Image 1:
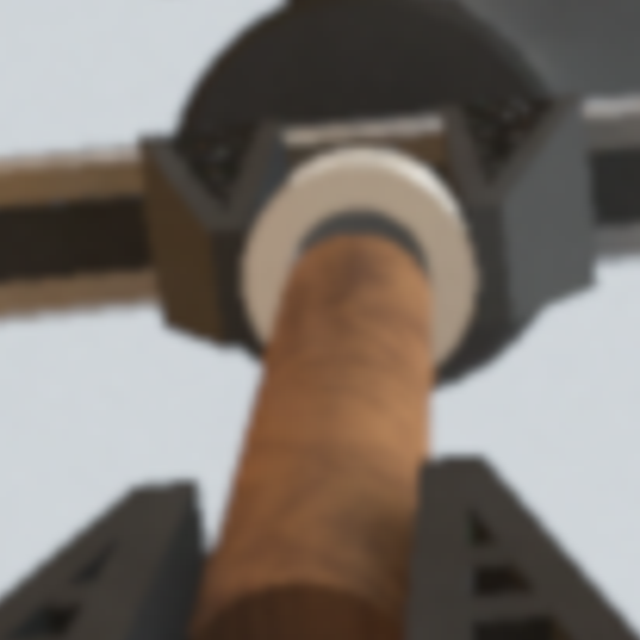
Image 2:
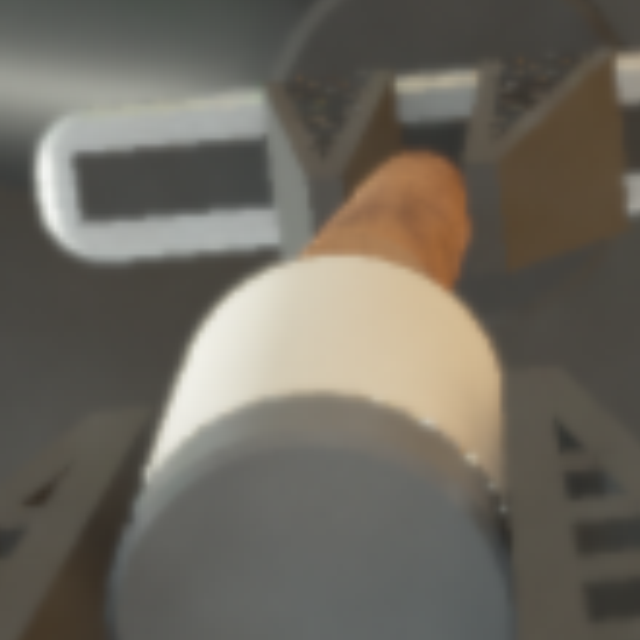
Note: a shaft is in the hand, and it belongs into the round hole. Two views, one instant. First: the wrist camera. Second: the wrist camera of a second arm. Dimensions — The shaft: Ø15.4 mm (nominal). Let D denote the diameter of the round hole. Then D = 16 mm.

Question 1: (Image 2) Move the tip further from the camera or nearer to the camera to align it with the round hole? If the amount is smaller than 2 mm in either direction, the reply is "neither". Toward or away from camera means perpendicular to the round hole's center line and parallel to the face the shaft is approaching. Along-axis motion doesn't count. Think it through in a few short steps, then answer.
Tip at (357, 314), round hole at (344, 410)
Gap along the axis ≈ 27.6 mm
Pushed straight in, it lands at (344, 412)
Its miss has a component of 2.8 px further from the camera
Scale that way ≈ 11.67 px/mm
Offset = 2.8 / 11.67 = 0.2 mm
Answer: neither
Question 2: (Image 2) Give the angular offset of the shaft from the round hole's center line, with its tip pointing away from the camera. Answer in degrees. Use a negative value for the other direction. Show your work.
Tip at (357, 314)
50 mm back along its center line: (396, 248)
If it were straight, that would be at (374, 191)
The difference has a component of 51.8 px further from the camera
At about 8.34 px/mm, that's 51.8 / 8.34 = 6.2 mm
Its tail end leans asin(6.2 / 50) = 7° that way, so its tip points nearer to the camera
Answer: -7
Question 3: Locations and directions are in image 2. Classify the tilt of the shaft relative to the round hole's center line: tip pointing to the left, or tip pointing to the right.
left
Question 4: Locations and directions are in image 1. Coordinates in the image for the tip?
(356, 310)
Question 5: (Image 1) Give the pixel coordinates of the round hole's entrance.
(360, 279)
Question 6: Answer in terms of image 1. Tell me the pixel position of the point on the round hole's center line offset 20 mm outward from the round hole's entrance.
(357, 299)
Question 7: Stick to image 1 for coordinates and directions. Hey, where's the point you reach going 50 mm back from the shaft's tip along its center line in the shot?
(334, 471)
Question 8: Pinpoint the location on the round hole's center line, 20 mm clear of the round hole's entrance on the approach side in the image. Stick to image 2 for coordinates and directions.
(354, 336)
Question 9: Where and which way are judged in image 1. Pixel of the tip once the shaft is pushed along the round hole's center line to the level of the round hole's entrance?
(360, 282)
